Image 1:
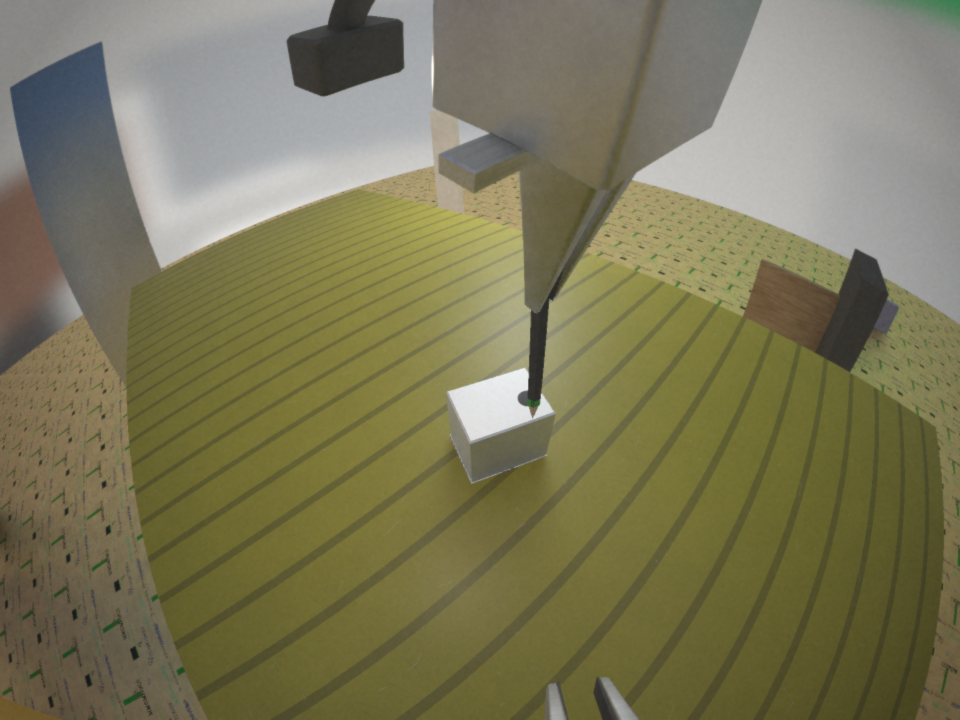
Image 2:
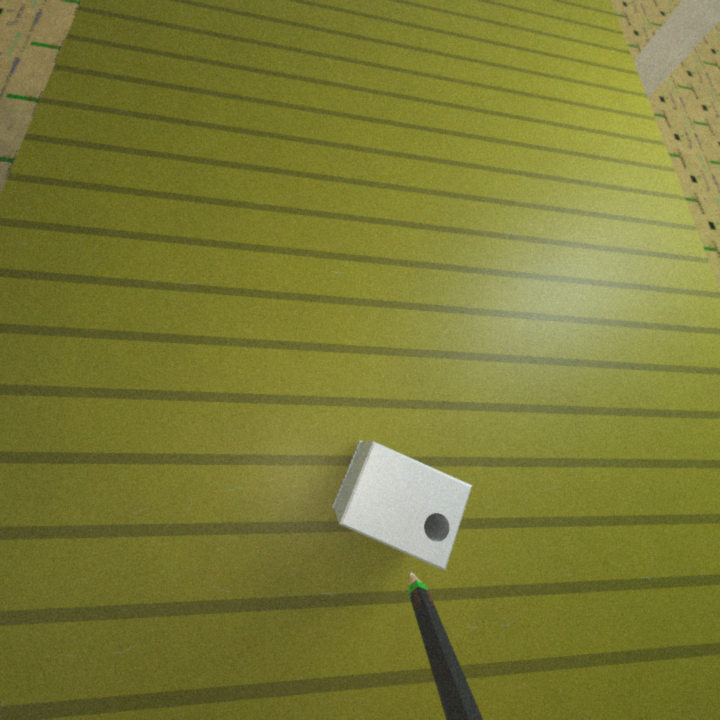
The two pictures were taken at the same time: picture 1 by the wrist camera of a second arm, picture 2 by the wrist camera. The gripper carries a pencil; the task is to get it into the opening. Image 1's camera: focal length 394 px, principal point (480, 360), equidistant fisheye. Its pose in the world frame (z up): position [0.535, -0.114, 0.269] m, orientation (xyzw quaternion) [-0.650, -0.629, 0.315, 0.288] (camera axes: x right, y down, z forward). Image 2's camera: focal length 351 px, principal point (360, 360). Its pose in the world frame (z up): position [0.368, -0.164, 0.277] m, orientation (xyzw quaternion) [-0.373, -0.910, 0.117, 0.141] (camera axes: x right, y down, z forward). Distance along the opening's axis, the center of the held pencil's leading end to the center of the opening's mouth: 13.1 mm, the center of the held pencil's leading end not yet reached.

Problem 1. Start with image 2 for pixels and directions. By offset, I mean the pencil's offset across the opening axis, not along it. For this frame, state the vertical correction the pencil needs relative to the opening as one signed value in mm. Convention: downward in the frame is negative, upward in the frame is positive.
+19.4 mm
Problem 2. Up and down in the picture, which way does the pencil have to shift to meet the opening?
Up
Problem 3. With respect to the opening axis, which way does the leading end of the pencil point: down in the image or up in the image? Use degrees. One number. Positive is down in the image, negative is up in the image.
-2
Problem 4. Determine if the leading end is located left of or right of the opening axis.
Left
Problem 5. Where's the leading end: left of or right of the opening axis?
Left
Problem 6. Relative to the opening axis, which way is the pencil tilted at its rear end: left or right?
Left
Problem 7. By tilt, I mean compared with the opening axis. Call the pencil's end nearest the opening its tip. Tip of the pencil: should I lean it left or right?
Left.
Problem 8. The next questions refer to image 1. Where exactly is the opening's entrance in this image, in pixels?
(527, 398)
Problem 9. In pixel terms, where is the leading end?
(532, 417)
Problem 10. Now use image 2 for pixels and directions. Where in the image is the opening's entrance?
(436, 527)
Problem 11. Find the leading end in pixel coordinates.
(411, 573)
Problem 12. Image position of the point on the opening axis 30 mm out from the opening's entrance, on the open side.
(457, 540)
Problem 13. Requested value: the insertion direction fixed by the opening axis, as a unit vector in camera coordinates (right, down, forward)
[-0.13, 0.23, 0.96]
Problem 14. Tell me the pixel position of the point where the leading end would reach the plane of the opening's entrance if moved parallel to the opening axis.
(405, 565)
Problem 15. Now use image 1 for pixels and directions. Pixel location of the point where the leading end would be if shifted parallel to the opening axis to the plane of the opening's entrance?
(530, 428)
